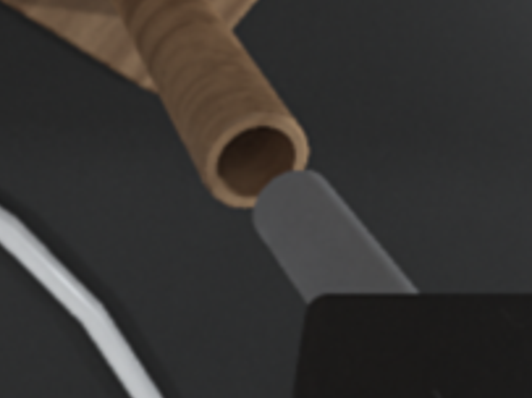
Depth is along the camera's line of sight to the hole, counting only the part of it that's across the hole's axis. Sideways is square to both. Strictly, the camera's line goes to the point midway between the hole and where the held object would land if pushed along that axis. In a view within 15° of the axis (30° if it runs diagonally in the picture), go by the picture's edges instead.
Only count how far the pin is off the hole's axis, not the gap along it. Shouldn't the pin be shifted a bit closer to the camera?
Yes

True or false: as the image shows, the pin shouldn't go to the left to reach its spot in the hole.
False

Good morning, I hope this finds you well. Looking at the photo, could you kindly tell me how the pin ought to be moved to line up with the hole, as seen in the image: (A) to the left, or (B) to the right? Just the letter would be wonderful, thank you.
A

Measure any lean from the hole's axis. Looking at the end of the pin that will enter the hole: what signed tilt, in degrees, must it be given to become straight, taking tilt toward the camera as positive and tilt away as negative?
-3°

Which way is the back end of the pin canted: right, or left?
It's canted right.
